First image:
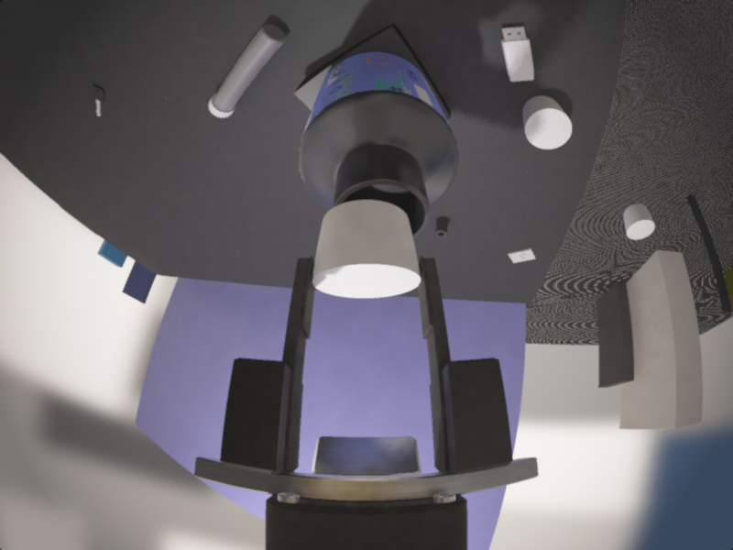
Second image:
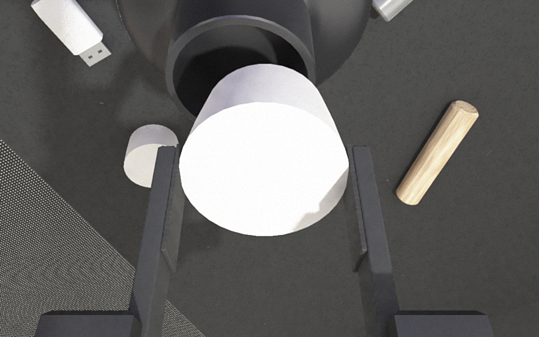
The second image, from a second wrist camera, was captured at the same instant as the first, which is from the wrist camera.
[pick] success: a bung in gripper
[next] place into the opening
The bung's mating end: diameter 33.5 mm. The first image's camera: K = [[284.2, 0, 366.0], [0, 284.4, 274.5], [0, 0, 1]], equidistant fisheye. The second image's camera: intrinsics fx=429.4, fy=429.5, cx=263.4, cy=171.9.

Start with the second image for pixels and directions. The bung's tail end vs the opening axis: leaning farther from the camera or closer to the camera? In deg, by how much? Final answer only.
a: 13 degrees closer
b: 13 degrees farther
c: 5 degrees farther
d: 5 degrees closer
a
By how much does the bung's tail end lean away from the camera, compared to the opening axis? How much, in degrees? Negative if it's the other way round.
-13
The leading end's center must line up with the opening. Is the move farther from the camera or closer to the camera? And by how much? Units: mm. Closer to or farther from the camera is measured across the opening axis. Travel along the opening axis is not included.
4.9 mm closer
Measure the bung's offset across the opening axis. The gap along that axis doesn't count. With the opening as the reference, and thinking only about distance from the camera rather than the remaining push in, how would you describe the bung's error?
Further from the camera than the target
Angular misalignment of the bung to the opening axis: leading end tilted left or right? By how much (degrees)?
1 degree right
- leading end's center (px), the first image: (365, 223)
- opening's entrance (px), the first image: (381, 218)
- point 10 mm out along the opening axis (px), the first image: (382, 237)
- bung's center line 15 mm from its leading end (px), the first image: (366, 262)
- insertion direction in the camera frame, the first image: [0.00, -0.84, 0.54]
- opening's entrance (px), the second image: (240, 84)
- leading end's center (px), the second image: (265, 121)
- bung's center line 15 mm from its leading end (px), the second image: (264, 156)
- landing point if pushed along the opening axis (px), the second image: (265, 100)
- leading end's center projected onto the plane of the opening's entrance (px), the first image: (365, 208)
